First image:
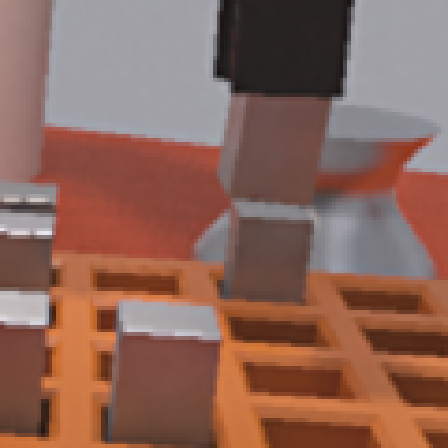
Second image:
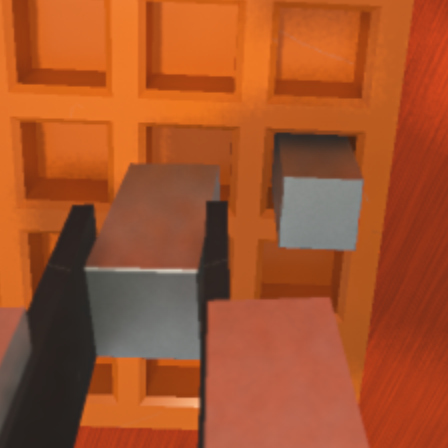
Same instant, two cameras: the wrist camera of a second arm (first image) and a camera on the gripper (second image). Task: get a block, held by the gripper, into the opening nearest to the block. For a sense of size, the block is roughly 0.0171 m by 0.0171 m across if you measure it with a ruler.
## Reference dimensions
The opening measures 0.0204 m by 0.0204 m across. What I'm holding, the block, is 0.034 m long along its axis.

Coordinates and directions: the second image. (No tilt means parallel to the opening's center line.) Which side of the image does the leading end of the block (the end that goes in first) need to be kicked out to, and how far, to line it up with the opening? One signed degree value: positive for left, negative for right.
3°
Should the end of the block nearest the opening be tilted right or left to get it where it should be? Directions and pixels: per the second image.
left
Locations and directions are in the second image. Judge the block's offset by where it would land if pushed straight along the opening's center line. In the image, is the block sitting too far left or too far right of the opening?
Left
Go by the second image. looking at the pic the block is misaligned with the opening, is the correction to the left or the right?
to the right
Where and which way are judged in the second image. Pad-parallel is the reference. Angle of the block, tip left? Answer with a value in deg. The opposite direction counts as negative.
-5
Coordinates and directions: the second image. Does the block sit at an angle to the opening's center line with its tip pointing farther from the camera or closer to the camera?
Closer
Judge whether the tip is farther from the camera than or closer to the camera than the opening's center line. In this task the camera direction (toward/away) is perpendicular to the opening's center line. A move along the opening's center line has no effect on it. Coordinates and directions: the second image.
Closer
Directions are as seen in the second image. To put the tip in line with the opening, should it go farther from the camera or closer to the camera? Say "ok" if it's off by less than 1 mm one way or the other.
Farther
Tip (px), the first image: (262, 191)
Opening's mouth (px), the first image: (279, 327)
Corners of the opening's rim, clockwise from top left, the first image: (228, 309), (319, 316), (334, 347), (237, 339)
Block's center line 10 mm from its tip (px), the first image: (270, 146)
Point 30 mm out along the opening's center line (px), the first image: (296, 195)
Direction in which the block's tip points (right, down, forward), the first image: [-0.11, 0.93, 0.35]
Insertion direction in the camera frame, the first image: [-0.05, 0.96, 0.28]
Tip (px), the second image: (177, 201)
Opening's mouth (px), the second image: (188, 171)
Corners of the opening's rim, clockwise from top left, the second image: (145, 129), (232, 133), (228, 210), (145, 207)
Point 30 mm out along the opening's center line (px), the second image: (178, 233)
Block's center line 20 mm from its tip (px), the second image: (160, 261)
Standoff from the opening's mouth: 30.4 mm
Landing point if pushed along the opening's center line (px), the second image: (187, 142)
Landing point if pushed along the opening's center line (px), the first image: (246, 325)
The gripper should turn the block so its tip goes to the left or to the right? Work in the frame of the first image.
So the tip goes to the right.
